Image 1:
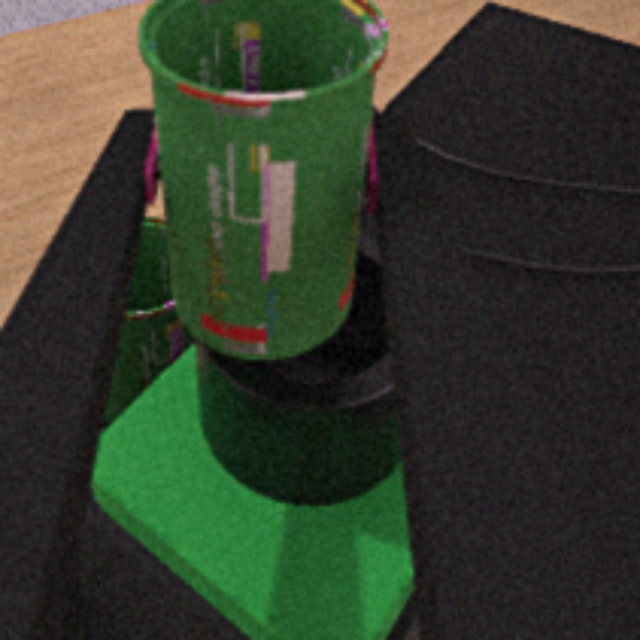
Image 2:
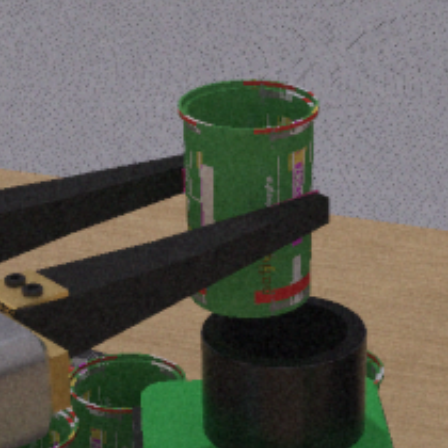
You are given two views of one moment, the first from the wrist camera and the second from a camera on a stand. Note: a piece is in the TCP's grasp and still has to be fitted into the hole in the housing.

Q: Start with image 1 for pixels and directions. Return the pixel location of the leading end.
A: (262, 283)
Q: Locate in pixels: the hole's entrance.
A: (310, 303)
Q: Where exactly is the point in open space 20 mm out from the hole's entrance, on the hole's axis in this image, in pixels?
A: (313, 235)
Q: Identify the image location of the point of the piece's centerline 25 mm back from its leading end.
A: (262, 190)
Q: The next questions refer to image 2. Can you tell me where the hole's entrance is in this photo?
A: (283, 329)
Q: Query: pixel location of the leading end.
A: (250, 291)
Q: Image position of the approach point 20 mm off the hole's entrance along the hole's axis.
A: (283, 270)
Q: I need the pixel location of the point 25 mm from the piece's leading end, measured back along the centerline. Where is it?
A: (249, 216)
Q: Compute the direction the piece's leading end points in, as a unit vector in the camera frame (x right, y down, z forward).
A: [0.01, 0.91, 0.42]
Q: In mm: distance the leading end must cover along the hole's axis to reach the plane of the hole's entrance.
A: 10.6 mm
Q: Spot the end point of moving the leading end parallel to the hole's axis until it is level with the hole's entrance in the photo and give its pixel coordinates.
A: (250, 322)
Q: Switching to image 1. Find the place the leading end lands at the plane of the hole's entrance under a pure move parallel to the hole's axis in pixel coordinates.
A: (262, 319)
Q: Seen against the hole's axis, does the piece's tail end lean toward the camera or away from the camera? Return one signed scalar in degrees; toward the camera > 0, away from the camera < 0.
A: 0
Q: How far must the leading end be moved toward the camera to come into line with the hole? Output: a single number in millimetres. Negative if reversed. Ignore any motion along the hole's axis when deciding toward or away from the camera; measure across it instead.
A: -4.8
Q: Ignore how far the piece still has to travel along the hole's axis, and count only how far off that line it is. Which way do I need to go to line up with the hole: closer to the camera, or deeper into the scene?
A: Deeper into the scene.
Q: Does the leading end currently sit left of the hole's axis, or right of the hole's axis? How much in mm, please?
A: left, 10.3 mm
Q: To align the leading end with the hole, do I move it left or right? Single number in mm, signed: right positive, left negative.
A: 10.3
